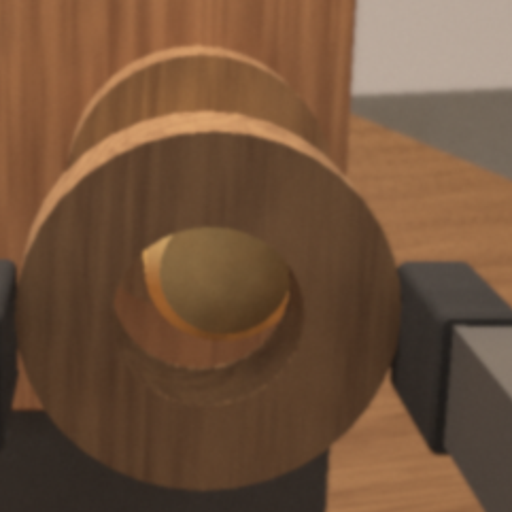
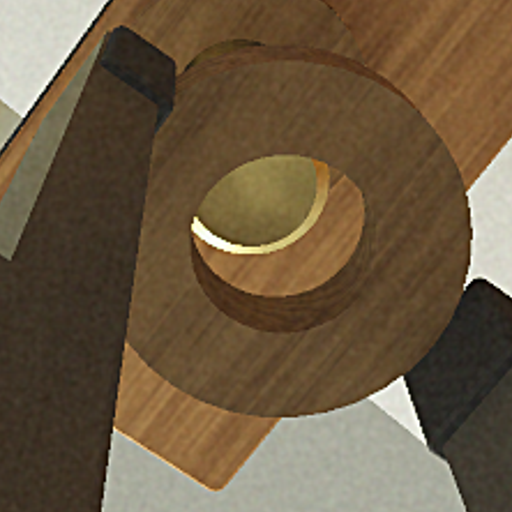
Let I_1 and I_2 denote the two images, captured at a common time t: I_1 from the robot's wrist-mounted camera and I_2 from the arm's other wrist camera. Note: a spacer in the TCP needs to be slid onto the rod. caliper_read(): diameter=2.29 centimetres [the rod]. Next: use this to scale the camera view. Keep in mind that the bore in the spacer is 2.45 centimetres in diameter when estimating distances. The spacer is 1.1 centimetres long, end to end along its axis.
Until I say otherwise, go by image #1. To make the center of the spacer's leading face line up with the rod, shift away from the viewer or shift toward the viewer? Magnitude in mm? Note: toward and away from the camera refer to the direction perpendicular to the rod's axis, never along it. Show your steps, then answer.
Image #1: leading end at [200, 285], rod at [225, 272]
Image #2: leading end at [277, 215], rod at [252, 185]
Let g be the gap along the axis, d the offset away from image #1's camera, and s the offset to the right in image #1
s ≈ -3.9 mm
In image #1 it looks 0.7 mm out along the axis: 0.36 g + 0.93 d + 0.03 s = 0.7
In image #2 it looks 4.5 mm out along the axis: 0.35 g - 0.82 d - 0.45 s = 4.5
Solving: g = 5.2 mm, d = -1.1 mm
Answer: 1.1 mm away
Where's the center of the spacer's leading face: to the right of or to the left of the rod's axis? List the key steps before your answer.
Leading end at [200, 285], rod at [225, 272]
Gap along the axis ≈ 5.3 mm
Pushed straight on, it lands at [197, 271]
Its miss has a component of 27.3 px to the left
Scale that way ≈ 7.04 px/mm
Offset = 27.3 / 7.04 = 3.9 mm
Answer: Left
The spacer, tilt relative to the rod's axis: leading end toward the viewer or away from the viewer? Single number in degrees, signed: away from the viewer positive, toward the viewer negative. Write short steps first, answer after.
Leading end at [200, 285]
10 mm back along its center line: [207, 315]
If it were straight, that would be at [207, 313]
The difference has a component of 1.4 px away from the viewer
At about 7.3 px/mm, that's 1.4 / 7.3 = 0.2 mm
Its back end leans asin(0.2 / 10) = 1° that way, so its leading end points toward the viewer
Answer: -1
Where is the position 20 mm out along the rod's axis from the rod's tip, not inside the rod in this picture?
[243, 328]
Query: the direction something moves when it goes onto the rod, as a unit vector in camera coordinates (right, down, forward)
[-0.01, -0.23, 0.97]
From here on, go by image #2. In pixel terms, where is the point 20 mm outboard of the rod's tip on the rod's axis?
[260, 240]
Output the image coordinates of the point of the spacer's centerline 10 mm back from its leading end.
[283, 242]
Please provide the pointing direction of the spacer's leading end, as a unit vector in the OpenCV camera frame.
[-0.01, -0.19, 0.98]
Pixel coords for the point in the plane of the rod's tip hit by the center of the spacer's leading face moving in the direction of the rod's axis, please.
[274, 201]
